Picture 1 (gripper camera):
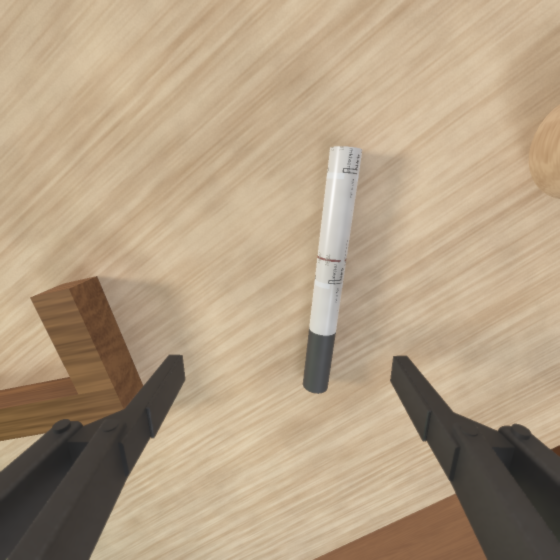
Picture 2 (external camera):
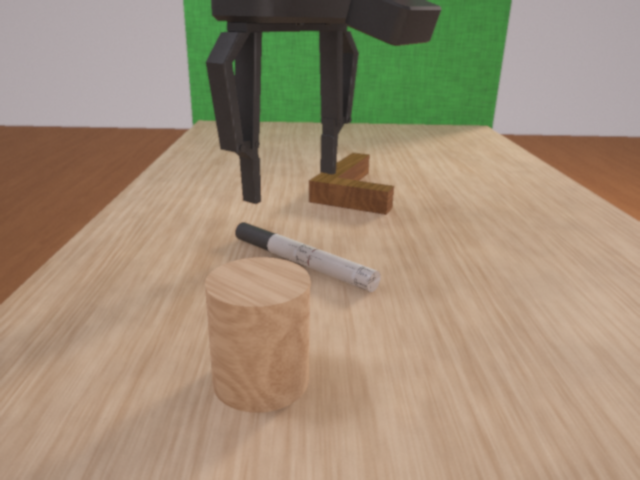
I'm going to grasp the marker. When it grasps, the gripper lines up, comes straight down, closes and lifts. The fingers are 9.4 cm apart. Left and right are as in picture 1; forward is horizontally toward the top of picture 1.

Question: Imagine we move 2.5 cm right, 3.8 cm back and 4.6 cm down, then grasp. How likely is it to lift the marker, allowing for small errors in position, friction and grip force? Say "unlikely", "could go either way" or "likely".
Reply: likely
